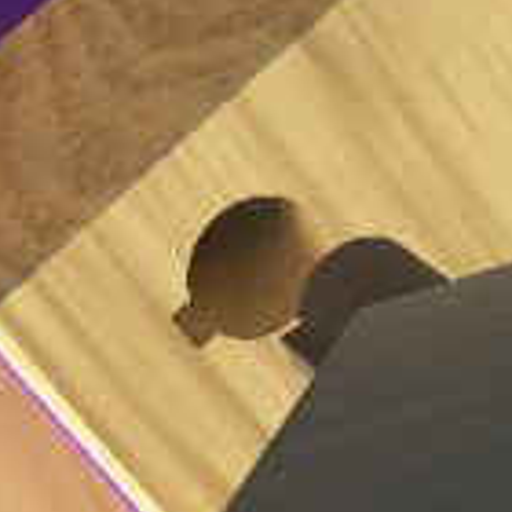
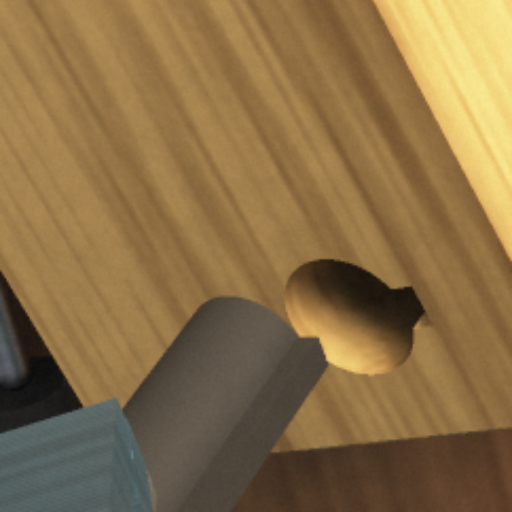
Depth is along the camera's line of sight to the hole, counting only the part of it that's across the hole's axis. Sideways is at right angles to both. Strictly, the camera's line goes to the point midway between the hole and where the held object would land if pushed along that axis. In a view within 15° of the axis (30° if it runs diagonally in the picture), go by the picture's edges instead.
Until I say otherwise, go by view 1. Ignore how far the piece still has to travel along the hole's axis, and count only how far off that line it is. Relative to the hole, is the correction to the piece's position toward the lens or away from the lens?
Toward the lens
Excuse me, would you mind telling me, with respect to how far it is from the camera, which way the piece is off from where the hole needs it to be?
Too far from the camera
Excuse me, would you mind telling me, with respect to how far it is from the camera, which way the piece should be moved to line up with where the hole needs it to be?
Nearer the camera
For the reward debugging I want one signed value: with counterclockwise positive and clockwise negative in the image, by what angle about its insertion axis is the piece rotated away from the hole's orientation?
-11°
